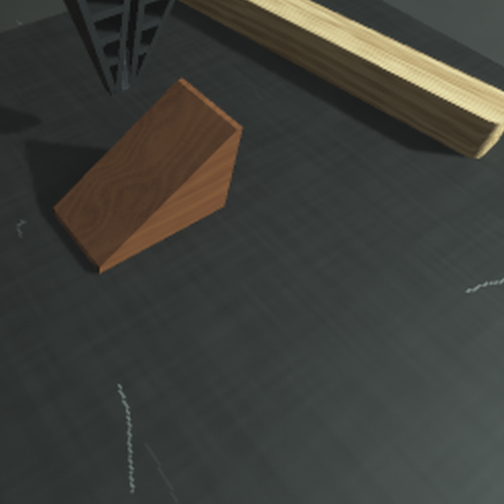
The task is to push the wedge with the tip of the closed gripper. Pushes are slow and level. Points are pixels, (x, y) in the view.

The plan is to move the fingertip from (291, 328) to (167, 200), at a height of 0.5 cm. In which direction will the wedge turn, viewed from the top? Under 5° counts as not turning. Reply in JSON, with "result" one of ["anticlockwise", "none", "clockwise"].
{"result": "none"}
